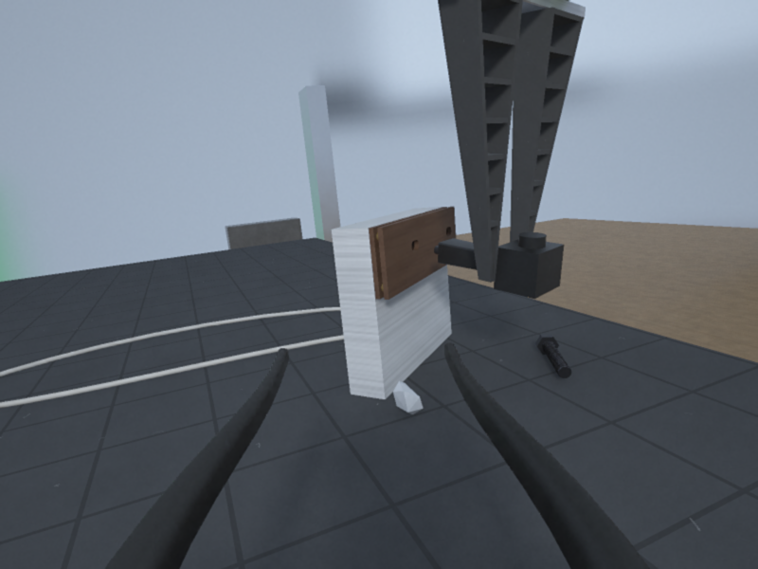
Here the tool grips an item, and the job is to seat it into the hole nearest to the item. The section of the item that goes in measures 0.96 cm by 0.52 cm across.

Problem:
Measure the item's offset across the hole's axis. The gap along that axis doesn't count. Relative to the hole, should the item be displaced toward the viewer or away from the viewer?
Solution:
Away from the viewer
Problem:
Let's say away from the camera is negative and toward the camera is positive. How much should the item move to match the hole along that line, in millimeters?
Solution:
-2.6 mm
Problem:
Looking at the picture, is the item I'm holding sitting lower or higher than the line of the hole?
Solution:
lower
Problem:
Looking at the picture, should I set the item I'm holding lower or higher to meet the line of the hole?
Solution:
higher
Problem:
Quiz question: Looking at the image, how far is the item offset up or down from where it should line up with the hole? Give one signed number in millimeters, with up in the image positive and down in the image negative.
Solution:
-2.3 mm
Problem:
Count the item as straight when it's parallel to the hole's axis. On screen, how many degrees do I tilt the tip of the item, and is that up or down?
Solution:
9.5°, down
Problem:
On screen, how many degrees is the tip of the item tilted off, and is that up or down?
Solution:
9.5°, up
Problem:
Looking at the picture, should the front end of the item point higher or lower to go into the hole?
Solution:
lower
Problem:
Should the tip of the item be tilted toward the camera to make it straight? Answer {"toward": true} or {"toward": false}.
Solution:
{"toward": true}
